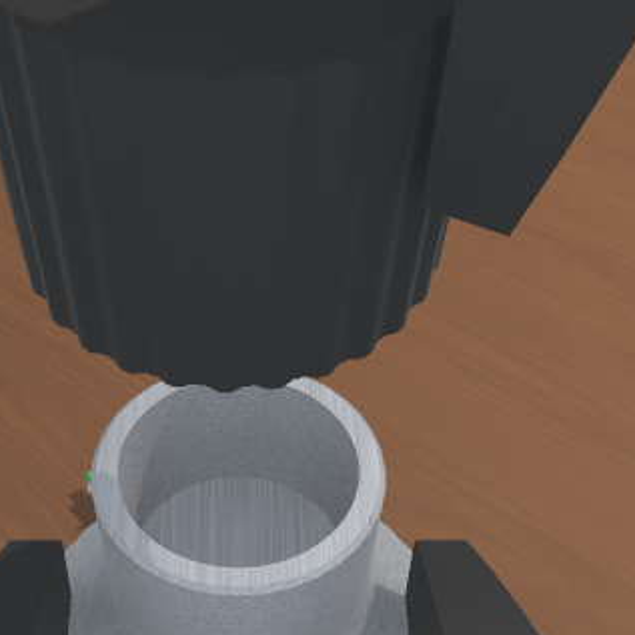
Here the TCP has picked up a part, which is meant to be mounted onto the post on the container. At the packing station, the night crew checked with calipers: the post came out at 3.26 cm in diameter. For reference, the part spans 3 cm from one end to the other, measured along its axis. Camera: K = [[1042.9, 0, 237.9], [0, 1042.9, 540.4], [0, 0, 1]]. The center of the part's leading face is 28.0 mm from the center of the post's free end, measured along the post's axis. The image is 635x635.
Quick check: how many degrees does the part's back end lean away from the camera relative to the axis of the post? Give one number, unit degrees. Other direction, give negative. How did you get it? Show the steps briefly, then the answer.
Leading end at [231, 224]
20 mm back along its center line: [230, 22]
If it were straight, that would be at [230, 7]
The difference has a component of 13.7 px toward the camera
At about 7.15 px/mm, that's 13.7 / 7.15 = 1.9 mm
Its back end leans asin(1.9 / 20) = 5° that way, so its leading end points away from the camera
Final answer: -5
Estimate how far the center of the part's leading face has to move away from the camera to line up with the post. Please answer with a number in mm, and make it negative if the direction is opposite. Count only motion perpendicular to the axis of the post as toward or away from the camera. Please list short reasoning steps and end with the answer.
Leading end at [231, 224], post at [238, 466]
Gap along the axis ≈ 28.0 mm
Pushed straight on, it lands at [233, 426]
Its miss has a component of 40.1 px away from the camera
Scale that way ≈ 6.9 px/mm
Offset = 40.1 / 6.9 = 5.8 mm
Final answer: -5.8
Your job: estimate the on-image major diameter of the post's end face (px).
283 px
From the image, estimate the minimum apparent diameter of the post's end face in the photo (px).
221 px
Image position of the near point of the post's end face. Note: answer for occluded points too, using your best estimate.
[238, 586]
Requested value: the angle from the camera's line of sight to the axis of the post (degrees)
39°
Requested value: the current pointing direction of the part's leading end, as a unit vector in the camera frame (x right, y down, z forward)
[0.00, 0.49, 0.87]
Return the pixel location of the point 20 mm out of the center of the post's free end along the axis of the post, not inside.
[238, 333]
